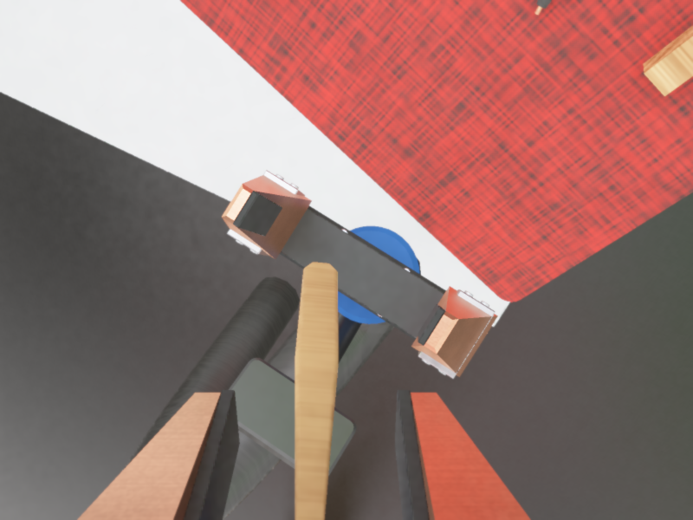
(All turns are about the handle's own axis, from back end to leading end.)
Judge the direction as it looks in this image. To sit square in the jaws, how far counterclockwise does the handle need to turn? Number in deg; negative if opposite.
7

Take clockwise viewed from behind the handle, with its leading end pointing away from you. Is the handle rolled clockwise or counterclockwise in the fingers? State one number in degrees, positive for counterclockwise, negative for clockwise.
-7

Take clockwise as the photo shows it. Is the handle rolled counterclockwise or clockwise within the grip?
clockwise
